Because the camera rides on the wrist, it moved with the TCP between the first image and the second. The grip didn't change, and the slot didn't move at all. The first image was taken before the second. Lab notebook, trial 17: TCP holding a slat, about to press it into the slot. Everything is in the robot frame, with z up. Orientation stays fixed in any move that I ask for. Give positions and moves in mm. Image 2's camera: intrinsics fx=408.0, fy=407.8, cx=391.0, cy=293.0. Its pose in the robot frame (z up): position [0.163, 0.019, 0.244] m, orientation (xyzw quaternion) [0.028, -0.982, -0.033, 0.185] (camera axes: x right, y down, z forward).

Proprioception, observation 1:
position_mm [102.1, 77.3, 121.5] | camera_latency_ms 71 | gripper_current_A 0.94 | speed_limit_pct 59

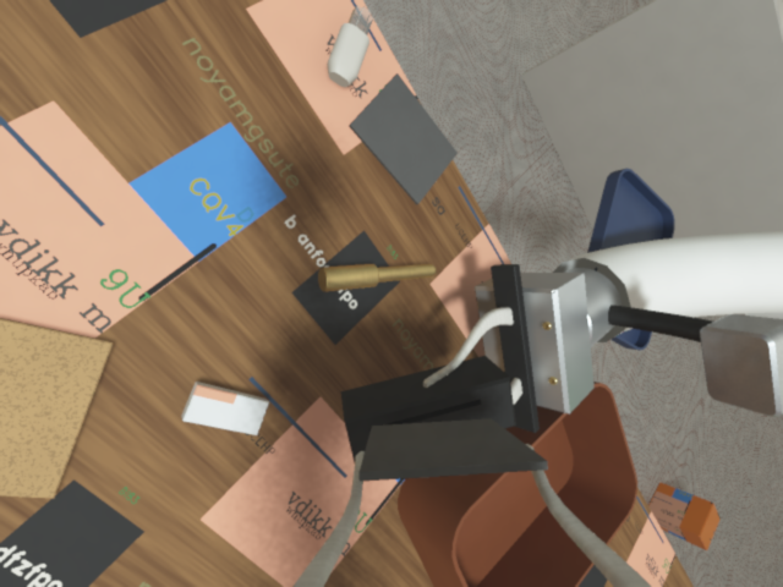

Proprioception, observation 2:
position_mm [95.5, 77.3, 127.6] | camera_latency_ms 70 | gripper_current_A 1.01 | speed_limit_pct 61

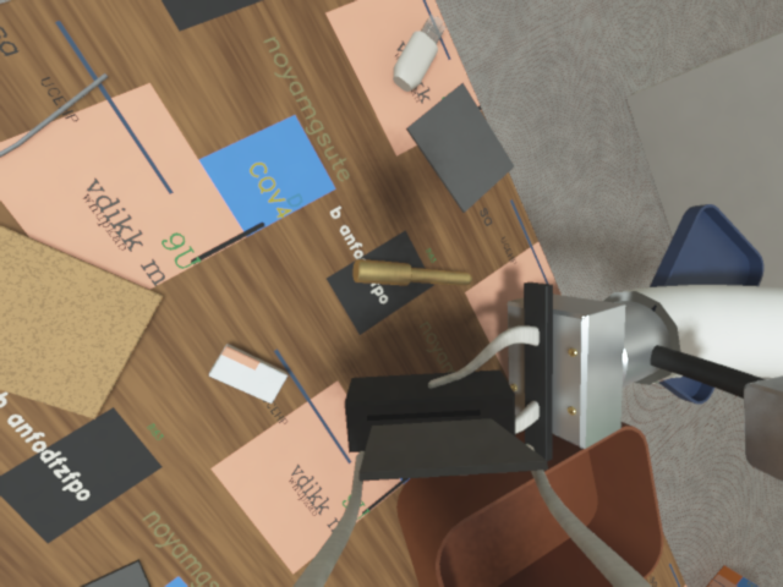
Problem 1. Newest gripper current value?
1.01 A

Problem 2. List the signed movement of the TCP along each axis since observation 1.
[-6.6, 0.0, 6.1]

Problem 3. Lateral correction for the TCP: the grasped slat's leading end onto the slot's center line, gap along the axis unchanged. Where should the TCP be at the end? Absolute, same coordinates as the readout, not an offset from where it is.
[98.1, 77.9, 126.5]
